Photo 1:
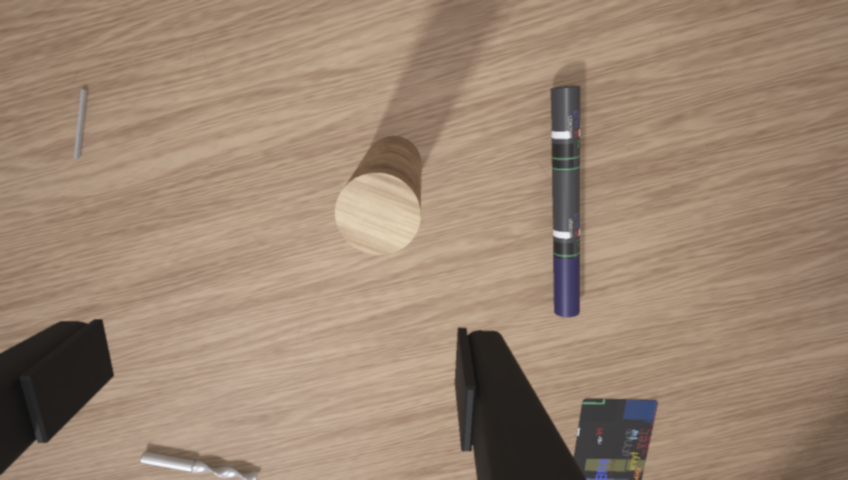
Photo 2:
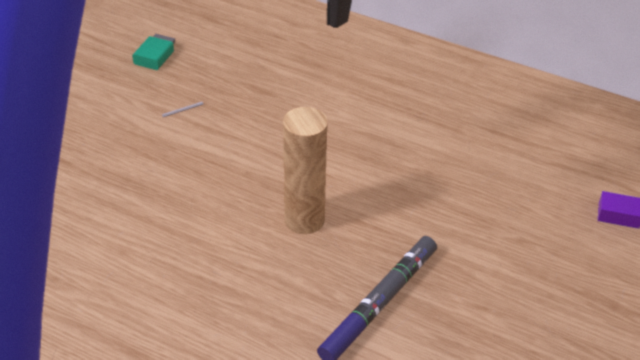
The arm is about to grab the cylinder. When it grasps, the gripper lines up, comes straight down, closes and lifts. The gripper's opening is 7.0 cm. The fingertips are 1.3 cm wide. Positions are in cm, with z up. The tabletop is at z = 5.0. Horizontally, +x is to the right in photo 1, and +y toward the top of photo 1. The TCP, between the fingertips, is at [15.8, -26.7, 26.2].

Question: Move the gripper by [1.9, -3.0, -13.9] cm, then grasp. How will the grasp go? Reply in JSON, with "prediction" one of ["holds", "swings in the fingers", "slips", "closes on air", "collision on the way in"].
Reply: {"prediction": "closes on air"}

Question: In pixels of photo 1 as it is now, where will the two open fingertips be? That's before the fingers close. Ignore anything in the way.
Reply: [332, 249] and [477, 252]

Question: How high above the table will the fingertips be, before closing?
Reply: 7.2 cm

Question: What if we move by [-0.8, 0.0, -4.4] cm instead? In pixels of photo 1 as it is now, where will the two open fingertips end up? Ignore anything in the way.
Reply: [173, 265] and [418, 271]

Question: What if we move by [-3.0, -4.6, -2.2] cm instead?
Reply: [82, 452] and [337, 457]
